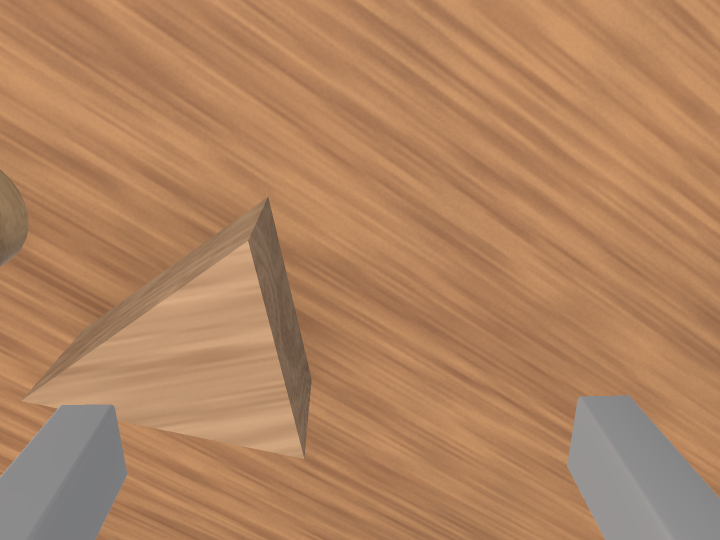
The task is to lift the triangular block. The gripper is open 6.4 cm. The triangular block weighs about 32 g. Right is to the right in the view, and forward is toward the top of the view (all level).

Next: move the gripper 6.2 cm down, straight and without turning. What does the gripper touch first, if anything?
The triangular block

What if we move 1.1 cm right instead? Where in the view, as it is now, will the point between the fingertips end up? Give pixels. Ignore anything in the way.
[426, 436]

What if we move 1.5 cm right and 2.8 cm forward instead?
[468, 247]
